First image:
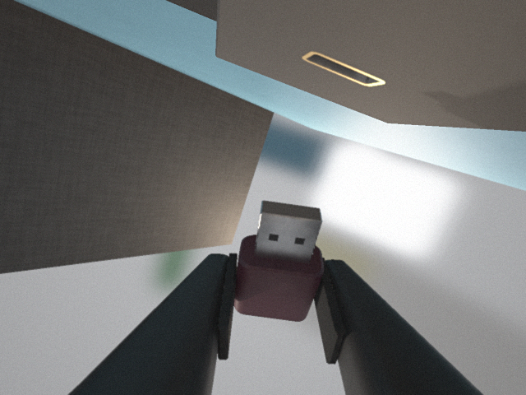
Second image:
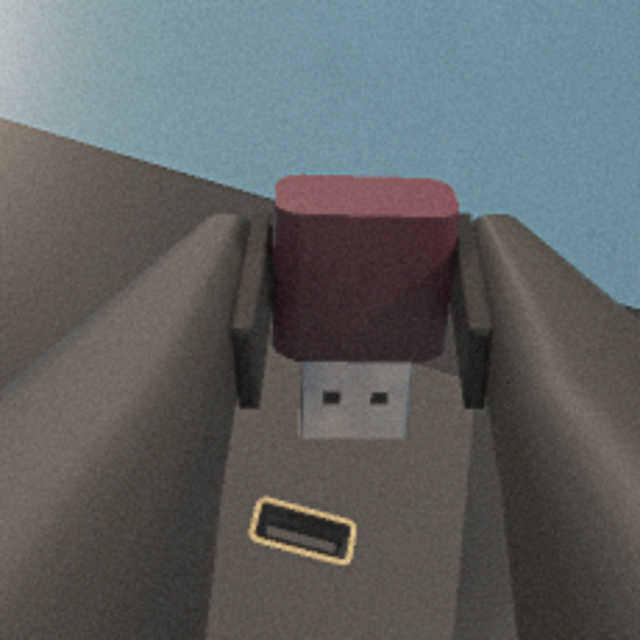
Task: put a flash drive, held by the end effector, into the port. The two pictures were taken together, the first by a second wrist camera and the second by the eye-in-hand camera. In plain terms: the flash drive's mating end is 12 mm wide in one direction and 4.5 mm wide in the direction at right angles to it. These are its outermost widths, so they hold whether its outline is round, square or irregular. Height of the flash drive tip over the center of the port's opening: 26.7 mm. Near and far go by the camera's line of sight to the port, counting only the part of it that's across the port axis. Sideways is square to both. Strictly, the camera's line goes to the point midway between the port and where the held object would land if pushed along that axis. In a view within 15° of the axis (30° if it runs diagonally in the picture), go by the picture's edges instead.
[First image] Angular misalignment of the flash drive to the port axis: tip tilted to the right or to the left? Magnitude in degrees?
5.8 degrees left
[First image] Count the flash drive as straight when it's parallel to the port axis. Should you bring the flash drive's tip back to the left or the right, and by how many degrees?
The right, 5.8°
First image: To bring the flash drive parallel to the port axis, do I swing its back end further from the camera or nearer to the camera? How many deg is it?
23.5 degrees nearer
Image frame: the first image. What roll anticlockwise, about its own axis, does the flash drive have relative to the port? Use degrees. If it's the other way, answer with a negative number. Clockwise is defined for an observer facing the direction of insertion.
9.3
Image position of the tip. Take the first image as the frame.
(291, 210)
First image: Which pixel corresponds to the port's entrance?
(342, 70)
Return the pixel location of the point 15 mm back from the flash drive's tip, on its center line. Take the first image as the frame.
(279, 262)
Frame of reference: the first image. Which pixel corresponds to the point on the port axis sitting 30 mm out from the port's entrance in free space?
(286, 226)
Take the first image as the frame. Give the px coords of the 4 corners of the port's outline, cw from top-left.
(305, 58), (315, 53), (382, 81), (366, 84)
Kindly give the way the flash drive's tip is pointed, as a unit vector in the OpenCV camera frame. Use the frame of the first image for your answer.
[0.12, -0.81, -0.57]
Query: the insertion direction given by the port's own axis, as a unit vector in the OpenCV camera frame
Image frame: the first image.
[0.31, -0.92, -0.22]
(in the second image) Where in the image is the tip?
(351, 427)
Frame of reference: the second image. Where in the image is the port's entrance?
(303, 530)
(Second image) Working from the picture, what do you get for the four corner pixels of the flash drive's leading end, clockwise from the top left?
(299, 415), (401, 416), (405, 440), (299, 439)
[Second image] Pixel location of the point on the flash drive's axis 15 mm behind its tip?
(358, 315)
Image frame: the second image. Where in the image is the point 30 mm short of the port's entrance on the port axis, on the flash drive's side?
(358, 414)
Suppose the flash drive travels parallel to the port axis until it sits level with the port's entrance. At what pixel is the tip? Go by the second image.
(303, 529)
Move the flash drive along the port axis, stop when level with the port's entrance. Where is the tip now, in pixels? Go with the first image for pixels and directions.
(342, 70)
